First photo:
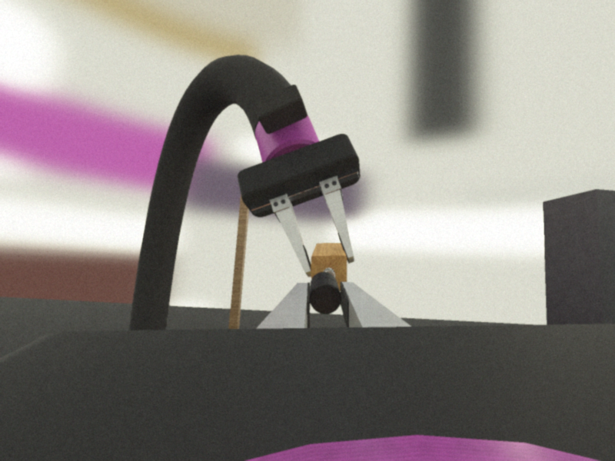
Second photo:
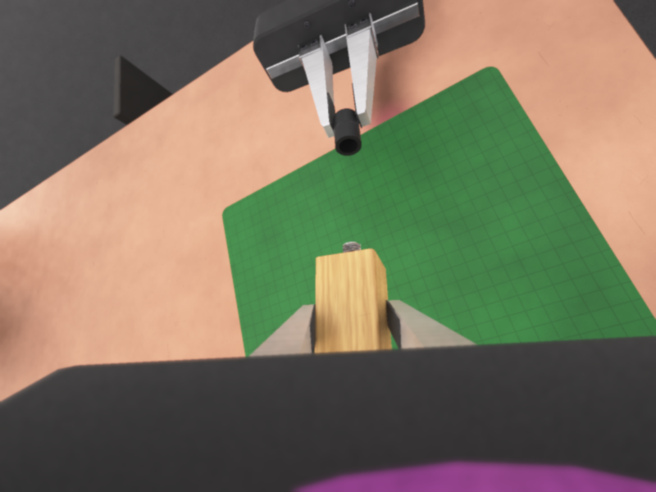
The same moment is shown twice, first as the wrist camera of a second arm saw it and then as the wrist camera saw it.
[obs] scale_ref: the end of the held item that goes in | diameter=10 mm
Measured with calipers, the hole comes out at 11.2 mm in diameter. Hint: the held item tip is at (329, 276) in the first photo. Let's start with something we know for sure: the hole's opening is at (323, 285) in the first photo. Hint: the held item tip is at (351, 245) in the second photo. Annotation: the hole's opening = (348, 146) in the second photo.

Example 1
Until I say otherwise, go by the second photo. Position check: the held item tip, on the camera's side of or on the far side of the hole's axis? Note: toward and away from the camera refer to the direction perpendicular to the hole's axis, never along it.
Far side
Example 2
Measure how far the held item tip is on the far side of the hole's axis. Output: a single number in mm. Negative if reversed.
12.6
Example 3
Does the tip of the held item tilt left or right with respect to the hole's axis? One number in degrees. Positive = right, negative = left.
3
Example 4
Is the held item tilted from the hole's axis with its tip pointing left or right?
Right
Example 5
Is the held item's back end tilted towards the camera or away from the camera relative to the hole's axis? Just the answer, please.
Away
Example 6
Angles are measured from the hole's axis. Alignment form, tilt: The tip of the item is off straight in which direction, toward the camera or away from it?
The tip is off straight by 2° toward the camera.
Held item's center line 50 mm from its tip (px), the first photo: (328, 263)
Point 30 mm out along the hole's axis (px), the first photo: (321, 272)
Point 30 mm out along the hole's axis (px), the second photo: (352, 185)
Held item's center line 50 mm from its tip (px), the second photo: (354, 342)
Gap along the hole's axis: 60.3 mm
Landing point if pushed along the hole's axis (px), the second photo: (344, 161)
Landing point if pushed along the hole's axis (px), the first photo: (335, 303)
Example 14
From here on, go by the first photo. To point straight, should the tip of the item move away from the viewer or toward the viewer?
away
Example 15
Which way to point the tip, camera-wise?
Away from the camera.
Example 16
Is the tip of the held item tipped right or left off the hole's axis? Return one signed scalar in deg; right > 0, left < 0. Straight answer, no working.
-3
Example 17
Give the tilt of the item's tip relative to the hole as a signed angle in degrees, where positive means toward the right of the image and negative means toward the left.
-3°
